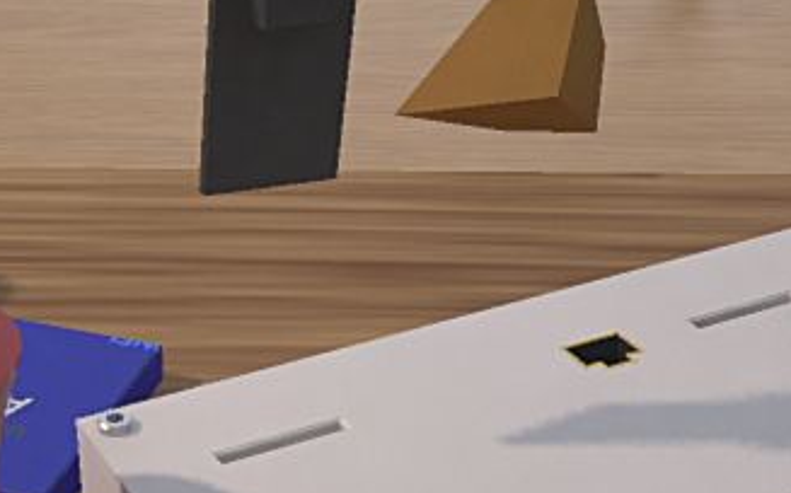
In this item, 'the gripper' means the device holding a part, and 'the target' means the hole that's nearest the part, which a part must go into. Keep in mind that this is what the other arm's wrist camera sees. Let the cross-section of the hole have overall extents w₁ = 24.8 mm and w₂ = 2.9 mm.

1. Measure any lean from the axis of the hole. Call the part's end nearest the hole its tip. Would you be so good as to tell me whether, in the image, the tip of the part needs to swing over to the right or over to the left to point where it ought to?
It needs to swing 4° over to the right.
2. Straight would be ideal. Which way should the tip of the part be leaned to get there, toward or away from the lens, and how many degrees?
Away from the lens, 4°
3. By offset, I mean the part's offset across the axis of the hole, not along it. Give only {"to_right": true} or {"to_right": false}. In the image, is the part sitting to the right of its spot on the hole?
{"to_right": false}
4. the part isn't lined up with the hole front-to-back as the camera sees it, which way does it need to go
forward, toward the camera
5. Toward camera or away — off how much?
6.5 mm away from the camera.
